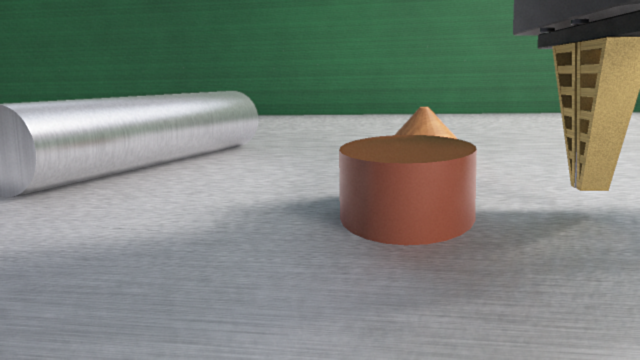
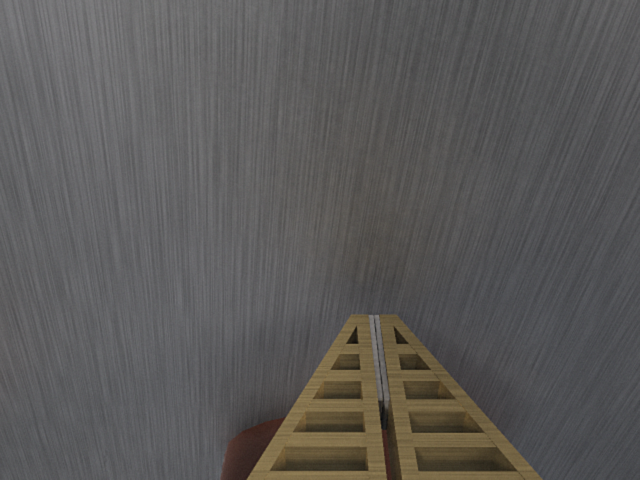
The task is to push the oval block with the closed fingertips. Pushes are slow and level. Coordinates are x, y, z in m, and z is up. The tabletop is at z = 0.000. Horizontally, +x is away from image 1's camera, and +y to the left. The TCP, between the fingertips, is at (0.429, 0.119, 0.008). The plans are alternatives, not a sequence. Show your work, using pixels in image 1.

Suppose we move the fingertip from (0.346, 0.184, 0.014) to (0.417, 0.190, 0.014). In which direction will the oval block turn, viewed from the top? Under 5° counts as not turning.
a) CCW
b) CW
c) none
Center of mass: (406, 179)
Path: (454, 237) to (386, 181)
Looking along the push, its line passes 0.010 m left of the center of mass.
Pushing on the left turns it clockwise.
Answer: b

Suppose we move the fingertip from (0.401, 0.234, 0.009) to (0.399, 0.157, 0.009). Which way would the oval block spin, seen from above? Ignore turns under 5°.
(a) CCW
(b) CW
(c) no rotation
Center of mass: (406, 179)
Path: (242, 210) to (504, 206)
Looking along the push, its line passes 0.034 m right of the center of mass.
Pushing on the right turns it counterclockwise.
Answer: a

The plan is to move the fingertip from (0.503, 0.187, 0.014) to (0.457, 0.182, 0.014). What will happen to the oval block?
Center of mass: (406, 179)
Path: (373, 149) to (394, 163)
Looking along the push, its line passes 0.001 m left of the center of mass.
That leaves almost no lever to turn it.
Answer: It slides along with almost no turn.

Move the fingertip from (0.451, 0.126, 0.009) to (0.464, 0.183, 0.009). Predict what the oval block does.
Center of mass: (406, 179)
Path: (546, 176) to (392, 174)
Looking along the push, its line passes 0.029 m right of the center of mass.
Pushing on the right turns it counterclockwise.
Answer: It slides, and turns counterclockwise by about 35° (seen from above).

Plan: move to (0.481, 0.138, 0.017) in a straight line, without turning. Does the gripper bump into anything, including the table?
Path of the gripper's tip: (589, 188) to (492, 146)
Height above the table: 0.008 m to 0.017 m
Nothing is in the way.
Answer: No

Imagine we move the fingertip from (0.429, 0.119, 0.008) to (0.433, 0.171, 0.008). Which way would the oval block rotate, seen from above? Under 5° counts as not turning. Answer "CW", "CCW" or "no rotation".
Center of mass: (406, 179)
Path: (589, 188) to (436, 189)
Looking along the push, its line passes 0.001 m right of the center of mass.
That leaves almost no lever to turn it.
Answer: no rotation

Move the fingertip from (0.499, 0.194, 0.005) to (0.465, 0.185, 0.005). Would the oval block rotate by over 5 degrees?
Center of mass: (406, 179)
Path: (358, 171) to (385, 183)
Looking along the push, its line passes 0.004 m left of the center of mass.
That leaves almost no lever to turn it.
Answer: No.

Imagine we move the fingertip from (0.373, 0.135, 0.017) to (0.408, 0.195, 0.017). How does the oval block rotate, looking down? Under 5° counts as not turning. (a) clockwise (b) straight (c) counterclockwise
Center of mass: (406, 179)
Path: (628, 195) to (374, 177)
Looking along the push, its line passes 0.029 m left of the center of mass.
Pushing on the left turns it clockwise.
Answer: a
